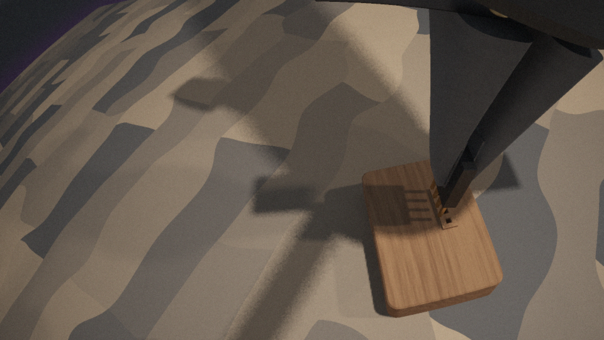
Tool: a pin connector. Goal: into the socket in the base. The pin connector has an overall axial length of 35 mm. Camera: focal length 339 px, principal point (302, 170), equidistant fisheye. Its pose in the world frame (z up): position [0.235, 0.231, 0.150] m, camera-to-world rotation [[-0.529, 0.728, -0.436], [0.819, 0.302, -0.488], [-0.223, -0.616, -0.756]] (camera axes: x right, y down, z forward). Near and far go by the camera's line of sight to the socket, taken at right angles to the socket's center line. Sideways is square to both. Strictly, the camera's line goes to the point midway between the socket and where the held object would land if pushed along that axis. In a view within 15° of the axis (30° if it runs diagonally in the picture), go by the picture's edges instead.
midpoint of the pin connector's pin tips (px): (435, 201)
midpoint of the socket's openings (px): (443, 206)
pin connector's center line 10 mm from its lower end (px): (442, 188)
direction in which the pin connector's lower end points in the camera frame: [0.00, 0.64, 0.77]
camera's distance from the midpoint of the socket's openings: 15.8 cm
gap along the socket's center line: 1.7 mm
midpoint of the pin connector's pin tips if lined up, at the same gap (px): (443, 204)

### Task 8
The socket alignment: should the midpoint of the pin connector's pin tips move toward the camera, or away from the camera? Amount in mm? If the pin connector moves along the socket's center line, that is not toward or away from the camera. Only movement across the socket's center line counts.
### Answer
toward, 0.5 mm

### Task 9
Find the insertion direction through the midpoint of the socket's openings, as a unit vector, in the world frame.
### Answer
[0.00, 0.00, -1.00]

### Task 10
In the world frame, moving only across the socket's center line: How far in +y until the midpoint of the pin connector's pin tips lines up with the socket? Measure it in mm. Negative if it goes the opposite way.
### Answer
4.0

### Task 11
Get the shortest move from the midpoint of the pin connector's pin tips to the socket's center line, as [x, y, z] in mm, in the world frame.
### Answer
[-0.2, 4.0, 0.0]

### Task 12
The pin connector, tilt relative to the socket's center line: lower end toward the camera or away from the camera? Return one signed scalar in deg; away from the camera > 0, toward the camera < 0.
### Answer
-6

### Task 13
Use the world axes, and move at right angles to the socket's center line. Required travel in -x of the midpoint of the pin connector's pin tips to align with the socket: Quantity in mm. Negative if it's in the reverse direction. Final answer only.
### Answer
0.2

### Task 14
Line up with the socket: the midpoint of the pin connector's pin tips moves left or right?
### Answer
right

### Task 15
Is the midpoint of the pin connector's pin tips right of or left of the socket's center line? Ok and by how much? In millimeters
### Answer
left, 4.0 mm

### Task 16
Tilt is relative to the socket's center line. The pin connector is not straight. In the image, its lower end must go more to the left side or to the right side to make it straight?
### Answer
right

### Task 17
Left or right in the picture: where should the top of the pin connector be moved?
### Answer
Left
